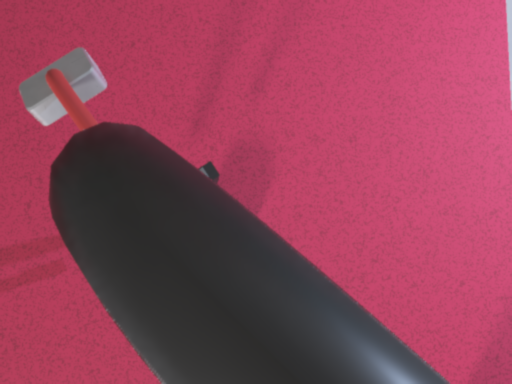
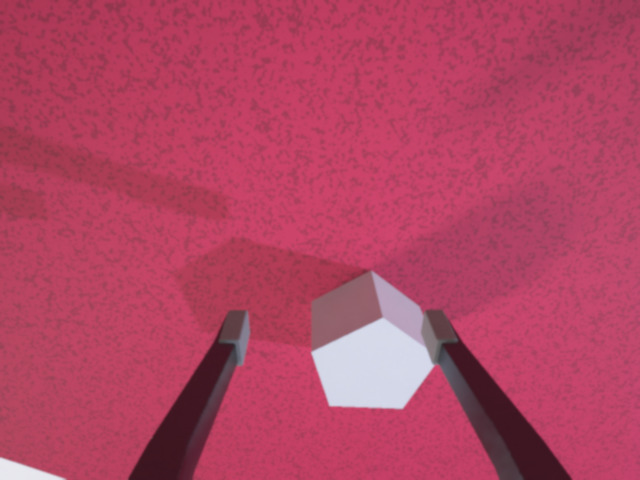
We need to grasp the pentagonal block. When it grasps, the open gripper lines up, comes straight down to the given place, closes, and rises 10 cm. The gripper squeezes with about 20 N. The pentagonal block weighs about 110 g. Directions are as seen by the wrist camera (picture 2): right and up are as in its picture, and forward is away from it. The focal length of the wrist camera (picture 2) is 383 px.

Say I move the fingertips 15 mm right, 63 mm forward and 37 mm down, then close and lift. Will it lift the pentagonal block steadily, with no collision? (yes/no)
yes

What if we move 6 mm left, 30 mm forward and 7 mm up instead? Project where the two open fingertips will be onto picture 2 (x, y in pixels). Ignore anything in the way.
(247, 295) and (394, 295)

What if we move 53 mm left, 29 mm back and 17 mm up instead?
(87, 293) and (297, 292)

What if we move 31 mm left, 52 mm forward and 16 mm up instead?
(211, 273) and (344, 273)

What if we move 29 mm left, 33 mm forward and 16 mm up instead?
(205, 278) and (351, 278)

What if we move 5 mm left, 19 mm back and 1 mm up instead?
(226, 329) and (421, 329)

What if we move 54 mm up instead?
(249, 199) and (422, 199)

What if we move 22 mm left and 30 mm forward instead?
(217, 309) and (364, 309)

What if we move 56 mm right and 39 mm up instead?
(376, 233) and (548, 233)
